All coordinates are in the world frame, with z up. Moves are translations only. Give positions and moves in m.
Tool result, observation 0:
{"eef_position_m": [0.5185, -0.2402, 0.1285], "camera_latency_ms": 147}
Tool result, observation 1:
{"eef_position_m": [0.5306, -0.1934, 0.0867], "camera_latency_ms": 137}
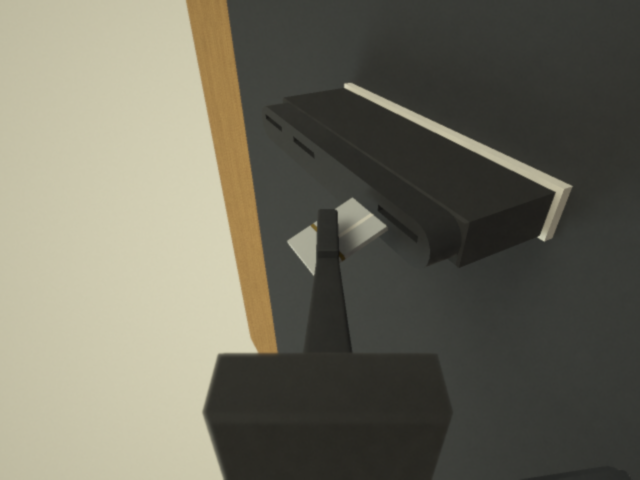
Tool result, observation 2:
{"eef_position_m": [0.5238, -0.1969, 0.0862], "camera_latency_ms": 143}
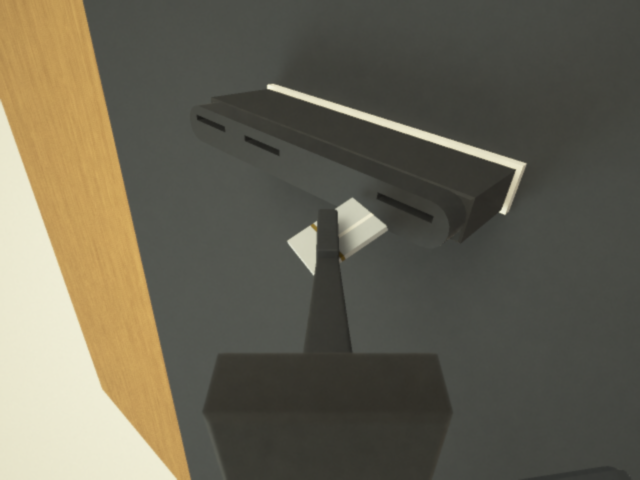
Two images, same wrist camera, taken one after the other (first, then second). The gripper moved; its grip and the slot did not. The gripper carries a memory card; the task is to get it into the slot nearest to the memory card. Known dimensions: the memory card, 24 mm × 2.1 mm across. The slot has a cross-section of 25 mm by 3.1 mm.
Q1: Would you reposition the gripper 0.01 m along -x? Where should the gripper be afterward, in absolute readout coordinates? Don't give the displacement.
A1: [0.5138, -0.1969, 0.0862]
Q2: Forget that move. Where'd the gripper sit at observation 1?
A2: [0.5306, -0.1934, 0.0867]
